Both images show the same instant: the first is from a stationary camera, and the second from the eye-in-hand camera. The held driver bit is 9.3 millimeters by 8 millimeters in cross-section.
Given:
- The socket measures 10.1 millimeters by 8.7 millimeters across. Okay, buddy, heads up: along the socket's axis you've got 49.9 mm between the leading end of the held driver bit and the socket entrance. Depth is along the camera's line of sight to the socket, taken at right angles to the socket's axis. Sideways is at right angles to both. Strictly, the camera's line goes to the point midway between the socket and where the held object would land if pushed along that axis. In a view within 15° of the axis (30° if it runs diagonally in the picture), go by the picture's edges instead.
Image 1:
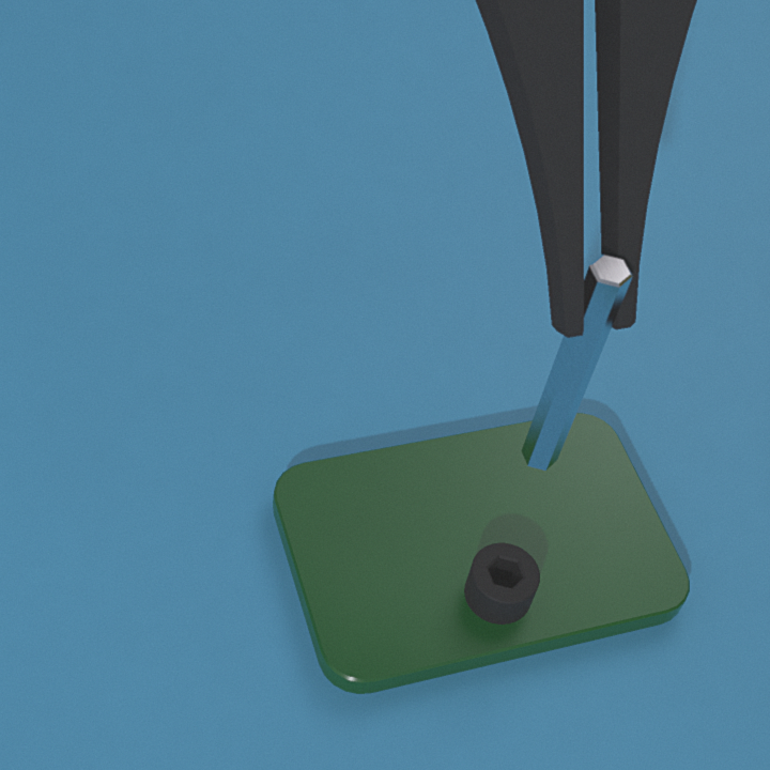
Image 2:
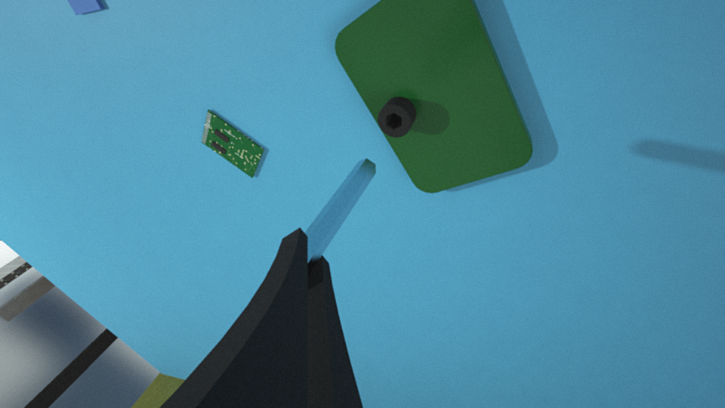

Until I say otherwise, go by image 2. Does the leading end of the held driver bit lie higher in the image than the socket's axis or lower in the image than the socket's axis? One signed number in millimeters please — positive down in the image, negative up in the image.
-2.1
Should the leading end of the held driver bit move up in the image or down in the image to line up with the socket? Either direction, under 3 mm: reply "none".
none
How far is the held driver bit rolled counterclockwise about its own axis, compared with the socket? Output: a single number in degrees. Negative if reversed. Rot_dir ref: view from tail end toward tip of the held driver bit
0
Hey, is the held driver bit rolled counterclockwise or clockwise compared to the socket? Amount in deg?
0°
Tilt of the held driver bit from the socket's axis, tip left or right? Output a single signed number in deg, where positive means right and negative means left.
1
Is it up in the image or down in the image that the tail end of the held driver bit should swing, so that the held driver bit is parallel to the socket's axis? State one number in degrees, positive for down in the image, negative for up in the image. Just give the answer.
-1
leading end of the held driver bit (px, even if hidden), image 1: [538, 456]
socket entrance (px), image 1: [506, 572]
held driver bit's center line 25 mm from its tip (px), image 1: [561, 397]
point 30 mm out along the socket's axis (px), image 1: [527, 512]
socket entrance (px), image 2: [393, 121]
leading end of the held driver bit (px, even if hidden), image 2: [367, 166]
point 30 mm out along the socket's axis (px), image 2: [375, 147]
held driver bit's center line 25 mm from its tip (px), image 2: [344, 200]
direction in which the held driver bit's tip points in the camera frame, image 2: [0.38, -0.60, 0.70]
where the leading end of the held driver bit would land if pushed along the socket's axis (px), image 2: [399, 119]
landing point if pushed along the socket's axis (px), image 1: [501, 560]
